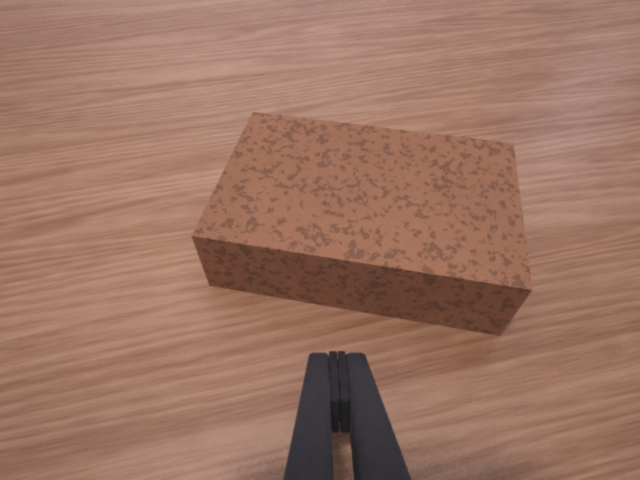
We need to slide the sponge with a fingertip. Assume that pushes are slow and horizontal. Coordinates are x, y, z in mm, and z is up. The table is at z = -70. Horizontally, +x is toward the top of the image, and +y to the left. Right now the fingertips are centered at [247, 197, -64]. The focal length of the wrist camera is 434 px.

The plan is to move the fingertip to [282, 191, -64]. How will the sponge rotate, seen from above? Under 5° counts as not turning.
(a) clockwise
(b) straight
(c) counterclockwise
b

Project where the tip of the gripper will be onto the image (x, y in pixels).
[351, 263]

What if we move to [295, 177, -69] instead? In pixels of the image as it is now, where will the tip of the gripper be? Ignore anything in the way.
[390, 243]
